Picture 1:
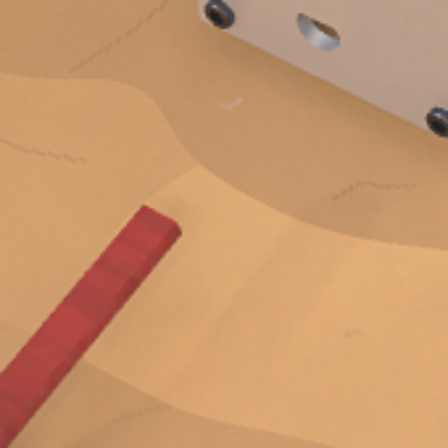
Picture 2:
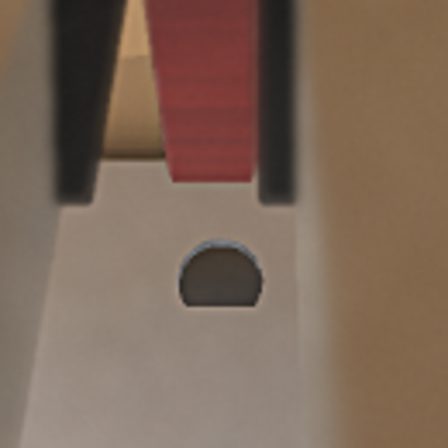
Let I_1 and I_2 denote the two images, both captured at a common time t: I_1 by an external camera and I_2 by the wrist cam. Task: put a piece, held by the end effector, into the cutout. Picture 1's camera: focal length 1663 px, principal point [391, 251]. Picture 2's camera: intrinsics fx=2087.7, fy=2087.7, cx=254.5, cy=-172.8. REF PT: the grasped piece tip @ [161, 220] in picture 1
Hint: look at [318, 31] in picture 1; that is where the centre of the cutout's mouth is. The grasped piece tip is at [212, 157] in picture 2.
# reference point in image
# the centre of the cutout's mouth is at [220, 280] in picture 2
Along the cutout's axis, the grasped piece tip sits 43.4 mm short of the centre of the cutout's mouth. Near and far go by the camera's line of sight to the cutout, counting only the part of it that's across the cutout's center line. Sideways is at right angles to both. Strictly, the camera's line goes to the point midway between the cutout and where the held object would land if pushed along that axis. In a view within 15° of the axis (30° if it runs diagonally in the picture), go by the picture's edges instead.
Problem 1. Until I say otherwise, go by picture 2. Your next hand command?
It's lined up and straight, so guide it straight in.

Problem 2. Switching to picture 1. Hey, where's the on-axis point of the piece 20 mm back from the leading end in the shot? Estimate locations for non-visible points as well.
[80, 318]

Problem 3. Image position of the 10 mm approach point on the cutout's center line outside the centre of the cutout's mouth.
[284, 72]

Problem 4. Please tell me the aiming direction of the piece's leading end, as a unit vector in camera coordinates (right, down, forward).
[0.52, -0.72, 0.46]

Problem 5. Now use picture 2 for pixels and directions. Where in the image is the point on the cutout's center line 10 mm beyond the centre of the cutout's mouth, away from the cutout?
[218, 257]

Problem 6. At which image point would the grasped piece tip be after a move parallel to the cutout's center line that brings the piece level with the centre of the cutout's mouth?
[220, 278]

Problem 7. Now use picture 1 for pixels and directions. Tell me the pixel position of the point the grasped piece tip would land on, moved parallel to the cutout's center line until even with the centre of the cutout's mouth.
[318, 32]

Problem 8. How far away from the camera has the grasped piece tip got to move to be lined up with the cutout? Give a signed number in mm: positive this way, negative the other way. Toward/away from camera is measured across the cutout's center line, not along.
-0.2
